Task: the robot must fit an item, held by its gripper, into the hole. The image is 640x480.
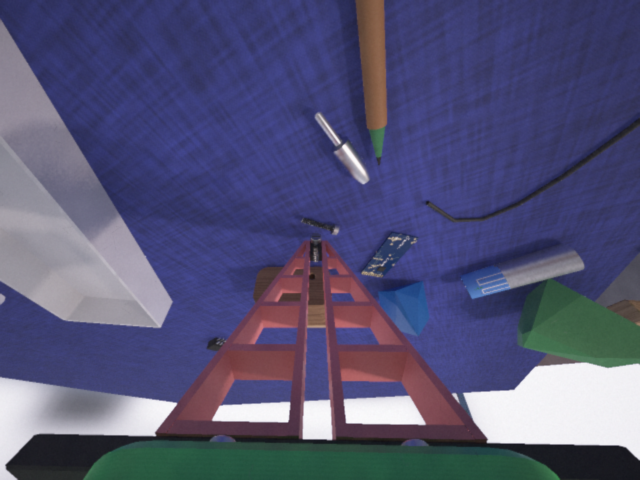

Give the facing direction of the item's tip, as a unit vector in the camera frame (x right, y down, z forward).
[0.02, 0.67, 0.74]
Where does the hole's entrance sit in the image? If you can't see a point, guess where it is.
[312, 276]
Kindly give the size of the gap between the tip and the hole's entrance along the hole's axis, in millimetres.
21.4 mm
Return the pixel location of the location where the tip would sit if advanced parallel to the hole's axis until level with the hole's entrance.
[315, 276]
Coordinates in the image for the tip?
[315, 260]
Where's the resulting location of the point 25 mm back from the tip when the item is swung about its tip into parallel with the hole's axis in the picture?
[315, 237]
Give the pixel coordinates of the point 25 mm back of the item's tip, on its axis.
[315, 237]
